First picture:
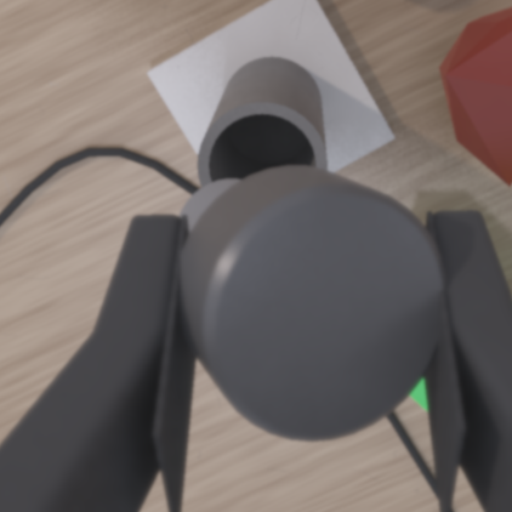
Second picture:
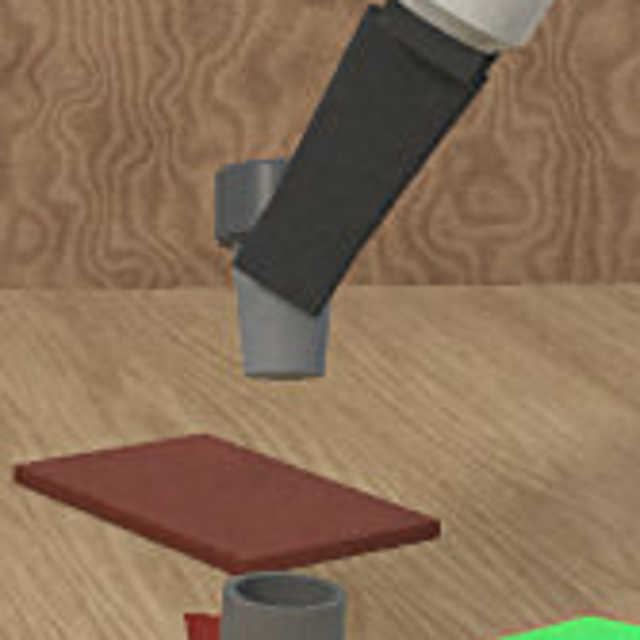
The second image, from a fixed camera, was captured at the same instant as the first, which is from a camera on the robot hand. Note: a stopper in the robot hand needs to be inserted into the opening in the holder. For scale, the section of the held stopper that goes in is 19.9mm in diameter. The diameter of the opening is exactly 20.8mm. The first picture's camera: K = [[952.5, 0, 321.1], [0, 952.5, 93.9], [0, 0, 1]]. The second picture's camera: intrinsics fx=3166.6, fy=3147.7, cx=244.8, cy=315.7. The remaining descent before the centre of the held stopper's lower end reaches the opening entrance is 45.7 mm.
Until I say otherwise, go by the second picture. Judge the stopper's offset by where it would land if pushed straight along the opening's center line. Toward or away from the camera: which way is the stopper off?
Toward the camera

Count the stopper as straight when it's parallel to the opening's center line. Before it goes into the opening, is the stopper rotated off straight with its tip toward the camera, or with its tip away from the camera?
It's rotated with its tip toward the camera.

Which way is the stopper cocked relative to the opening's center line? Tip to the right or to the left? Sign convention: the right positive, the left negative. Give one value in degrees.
3.2

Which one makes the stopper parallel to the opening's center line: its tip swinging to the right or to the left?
left

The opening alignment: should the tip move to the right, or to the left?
right

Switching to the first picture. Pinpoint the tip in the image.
[228, 233]

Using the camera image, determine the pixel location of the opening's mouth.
[262, 166]

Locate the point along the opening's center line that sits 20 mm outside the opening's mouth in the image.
[257, 196]

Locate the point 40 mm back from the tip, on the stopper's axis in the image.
[329, 311]

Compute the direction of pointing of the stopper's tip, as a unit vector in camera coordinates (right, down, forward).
[-0.36, -0.07, 0.93]

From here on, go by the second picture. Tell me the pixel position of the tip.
[284, 375]

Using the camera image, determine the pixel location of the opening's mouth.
[285, 590]

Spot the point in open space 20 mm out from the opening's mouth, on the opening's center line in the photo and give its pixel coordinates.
[291, 496]

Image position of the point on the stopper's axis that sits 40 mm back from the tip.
[284, 178]

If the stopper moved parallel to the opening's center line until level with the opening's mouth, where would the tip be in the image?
[271, 593]

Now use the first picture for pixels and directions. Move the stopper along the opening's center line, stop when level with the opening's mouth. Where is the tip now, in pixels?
[246, 154]

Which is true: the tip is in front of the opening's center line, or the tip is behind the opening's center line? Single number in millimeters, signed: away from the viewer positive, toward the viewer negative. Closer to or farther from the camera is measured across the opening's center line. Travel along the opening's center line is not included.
-2

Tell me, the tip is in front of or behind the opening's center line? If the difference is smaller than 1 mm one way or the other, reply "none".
in front

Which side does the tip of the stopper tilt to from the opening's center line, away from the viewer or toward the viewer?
away

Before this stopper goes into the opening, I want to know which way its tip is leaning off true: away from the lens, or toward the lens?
Away from the lens
